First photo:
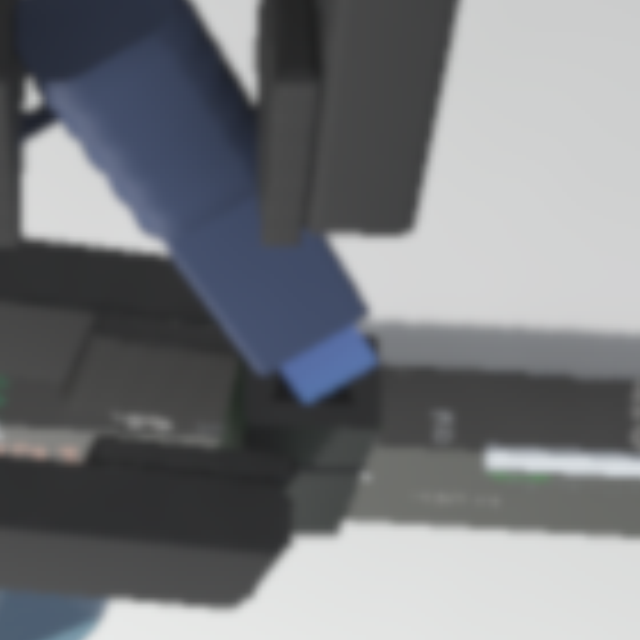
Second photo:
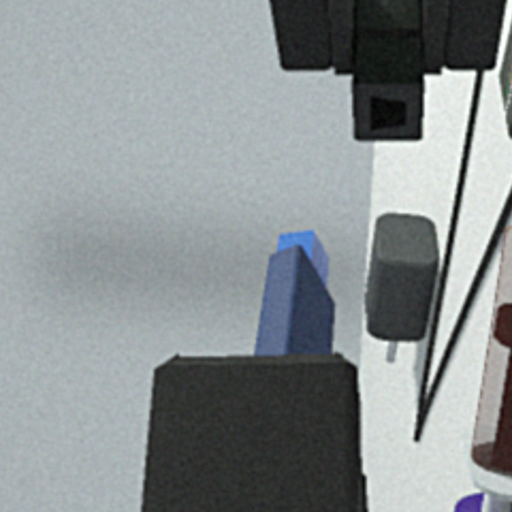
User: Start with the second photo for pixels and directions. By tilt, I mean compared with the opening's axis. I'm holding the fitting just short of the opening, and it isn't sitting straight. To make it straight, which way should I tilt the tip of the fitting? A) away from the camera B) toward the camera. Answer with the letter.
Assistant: B

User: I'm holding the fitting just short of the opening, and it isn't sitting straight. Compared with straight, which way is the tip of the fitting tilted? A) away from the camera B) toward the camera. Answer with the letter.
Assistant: A

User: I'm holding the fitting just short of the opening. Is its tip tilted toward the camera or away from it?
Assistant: Away from the camera.

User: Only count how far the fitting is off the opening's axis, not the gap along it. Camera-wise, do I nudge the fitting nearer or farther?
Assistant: farther

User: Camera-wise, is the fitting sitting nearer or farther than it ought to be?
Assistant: nearer

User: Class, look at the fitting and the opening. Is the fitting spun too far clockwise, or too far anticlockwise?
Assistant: anticlockwise

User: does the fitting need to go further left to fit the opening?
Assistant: no
